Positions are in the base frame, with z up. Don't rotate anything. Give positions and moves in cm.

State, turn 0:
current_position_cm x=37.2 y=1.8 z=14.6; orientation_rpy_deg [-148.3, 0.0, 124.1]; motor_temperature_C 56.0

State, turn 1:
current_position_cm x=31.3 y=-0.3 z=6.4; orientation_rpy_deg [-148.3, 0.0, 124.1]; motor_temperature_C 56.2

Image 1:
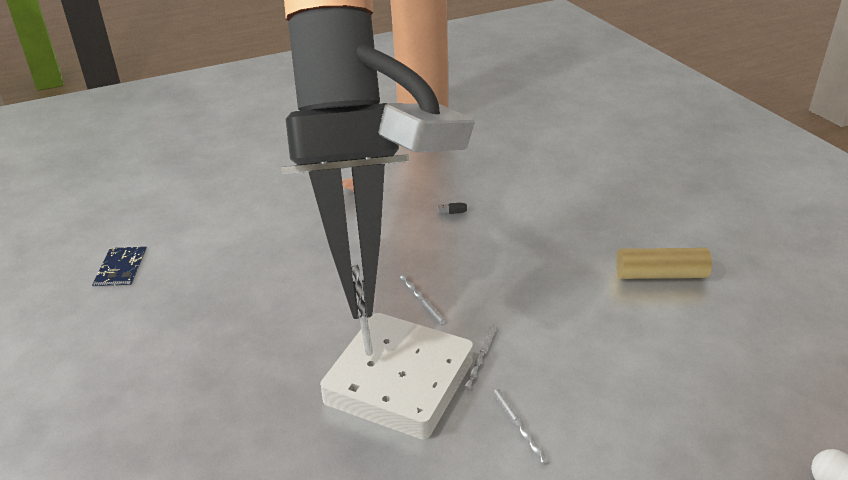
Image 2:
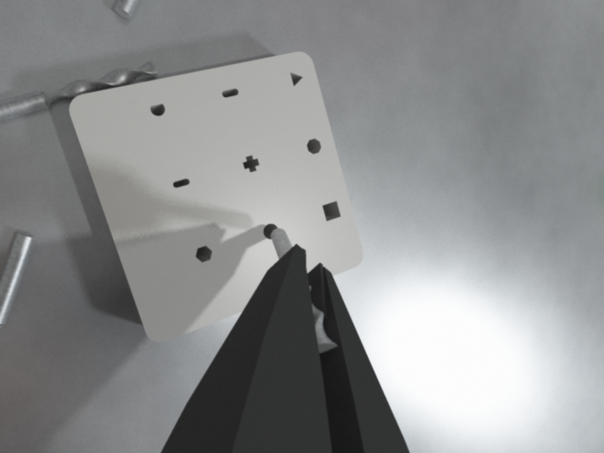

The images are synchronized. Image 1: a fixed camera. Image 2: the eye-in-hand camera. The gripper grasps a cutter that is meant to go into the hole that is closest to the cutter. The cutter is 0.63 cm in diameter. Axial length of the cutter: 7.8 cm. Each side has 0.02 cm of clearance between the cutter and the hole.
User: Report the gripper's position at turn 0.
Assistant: x=37.2 y=1.8 z=14.6

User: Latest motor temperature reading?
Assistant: 56.2 C

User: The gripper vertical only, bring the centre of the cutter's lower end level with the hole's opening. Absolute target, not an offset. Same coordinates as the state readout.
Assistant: x=31.3 y=-0.3 z=5.4

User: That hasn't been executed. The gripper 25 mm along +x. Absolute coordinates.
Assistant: x=33.8 y=-0.3 z=6.4
